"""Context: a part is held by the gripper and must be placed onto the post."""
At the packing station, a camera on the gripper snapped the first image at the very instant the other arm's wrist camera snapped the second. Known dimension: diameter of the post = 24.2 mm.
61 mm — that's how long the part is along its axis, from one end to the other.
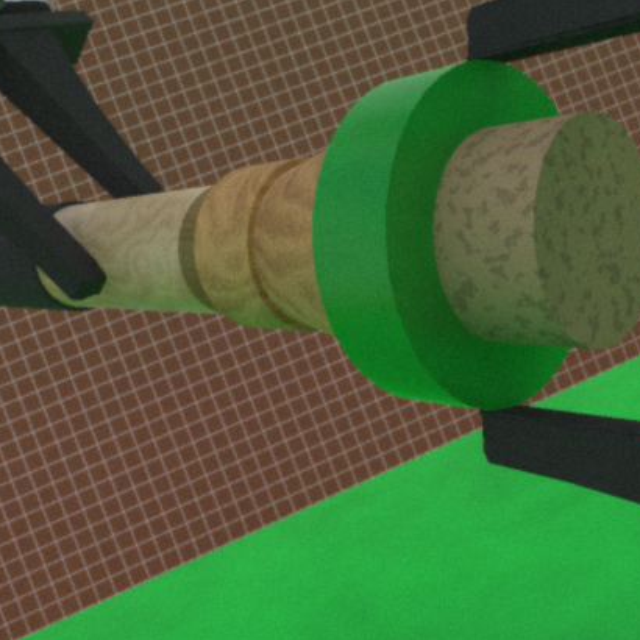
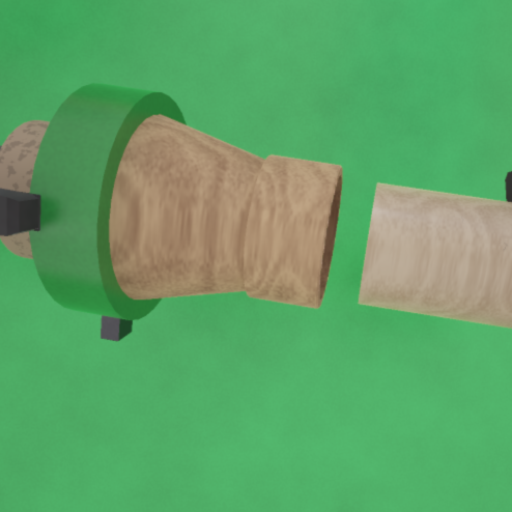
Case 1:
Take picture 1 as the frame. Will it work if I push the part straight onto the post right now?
Yes. It's lined up and straight, so guide it straight on.
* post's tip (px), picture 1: (230,249)
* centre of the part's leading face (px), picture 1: (257,247)
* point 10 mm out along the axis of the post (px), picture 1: (267,247)
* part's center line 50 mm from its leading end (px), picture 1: (512,234)
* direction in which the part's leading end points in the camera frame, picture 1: [-0.59, 0.01, 0.81]
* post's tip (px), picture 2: (367,243)
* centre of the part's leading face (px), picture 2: (330,238)
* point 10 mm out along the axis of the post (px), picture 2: (318,236)
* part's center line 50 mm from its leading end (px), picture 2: (90,199)
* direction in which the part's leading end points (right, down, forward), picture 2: [0.98, 0.16, -0.06]
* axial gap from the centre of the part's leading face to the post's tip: 7.4 mm
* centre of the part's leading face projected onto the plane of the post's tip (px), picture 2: (367,243)
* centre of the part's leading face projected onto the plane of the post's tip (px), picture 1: (230,248)
